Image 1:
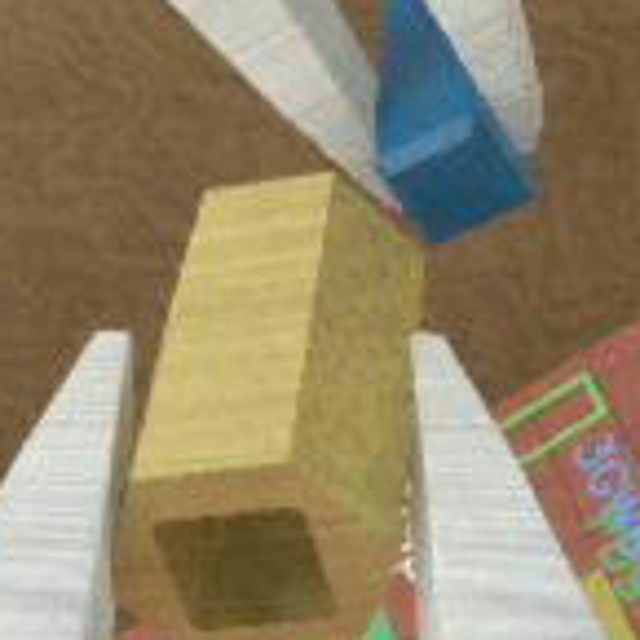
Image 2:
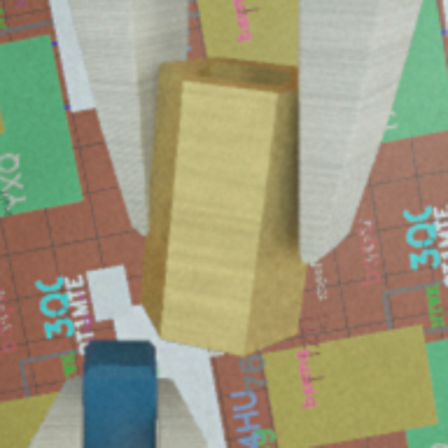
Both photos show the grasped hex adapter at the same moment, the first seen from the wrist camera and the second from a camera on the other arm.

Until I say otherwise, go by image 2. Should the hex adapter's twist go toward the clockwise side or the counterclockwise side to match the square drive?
counterclockwise
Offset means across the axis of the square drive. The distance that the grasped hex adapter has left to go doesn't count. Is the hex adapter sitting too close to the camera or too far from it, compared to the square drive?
Too close
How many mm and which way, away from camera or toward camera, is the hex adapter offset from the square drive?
3 mm toward the camera.
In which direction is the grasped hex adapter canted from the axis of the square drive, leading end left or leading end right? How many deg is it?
Left, 3 deg
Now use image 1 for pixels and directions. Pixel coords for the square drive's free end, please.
(452, 189)
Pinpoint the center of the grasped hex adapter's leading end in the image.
(298, 270)
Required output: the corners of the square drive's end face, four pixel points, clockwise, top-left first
(383, 173), (472, 130), (521, 205), (433, 245)
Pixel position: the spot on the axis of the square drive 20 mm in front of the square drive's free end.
(455, 304)
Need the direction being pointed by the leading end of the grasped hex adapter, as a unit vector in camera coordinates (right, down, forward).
[0.11, -0.53, 0.84]
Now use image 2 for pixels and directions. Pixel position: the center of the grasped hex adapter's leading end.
(216, 319)
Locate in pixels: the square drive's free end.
(120, 352)
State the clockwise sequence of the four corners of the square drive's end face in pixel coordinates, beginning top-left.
(90, 338), (150, 338), (151, 367), (88, 367)
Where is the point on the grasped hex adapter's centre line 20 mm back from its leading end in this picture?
(229, 205)
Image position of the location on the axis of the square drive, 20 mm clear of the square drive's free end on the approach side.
(121, 244)
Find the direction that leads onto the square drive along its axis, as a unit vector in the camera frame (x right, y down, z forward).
[-0.01, 0.93, 0.37]
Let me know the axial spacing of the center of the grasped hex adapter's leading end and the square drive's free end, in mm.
8 mm
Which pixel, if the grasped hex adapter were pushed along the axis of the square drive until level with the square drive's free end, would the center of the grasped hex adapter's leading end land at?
(214, 364)
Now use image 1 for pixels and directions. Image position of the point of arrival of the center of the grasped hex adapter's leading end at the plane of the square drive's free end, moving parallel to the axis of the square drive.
(303, 224)
